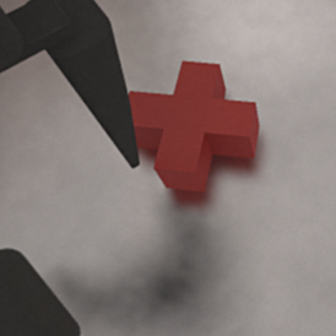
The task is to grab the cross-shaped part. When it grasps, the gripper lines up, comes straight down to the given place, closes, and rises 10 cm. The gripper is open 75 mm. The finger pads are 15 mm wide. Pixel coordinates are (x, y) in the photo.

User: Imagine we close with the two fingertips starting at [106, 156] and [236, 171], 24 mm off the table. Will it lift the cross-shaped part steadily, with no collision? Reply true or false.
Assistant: true
